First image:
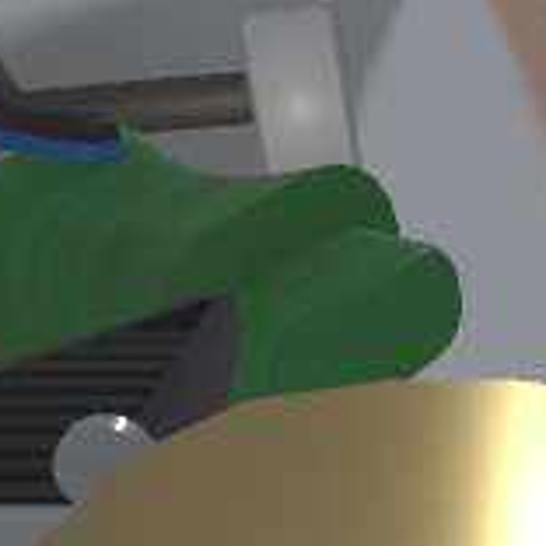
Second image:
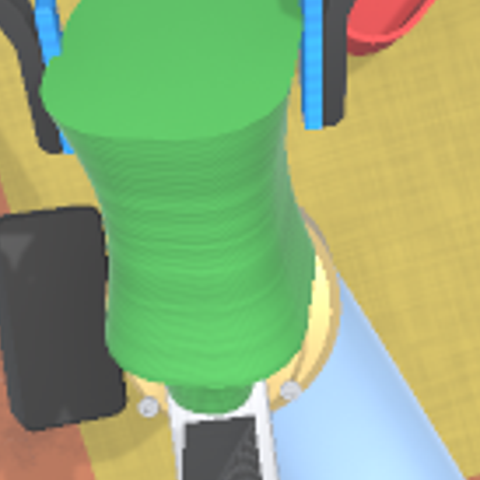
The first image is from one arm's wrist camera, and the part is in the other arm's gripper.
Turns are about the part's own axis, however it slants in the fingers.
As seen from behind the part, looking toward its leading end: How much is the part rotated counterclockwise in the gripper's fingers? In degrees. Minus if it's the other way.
-14.0
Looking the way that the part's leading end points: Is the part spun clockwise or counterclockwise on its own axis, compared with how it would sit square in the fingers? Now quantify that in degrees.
Clockwise, 14.0°
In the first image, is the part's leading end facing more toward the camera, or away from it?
Toward
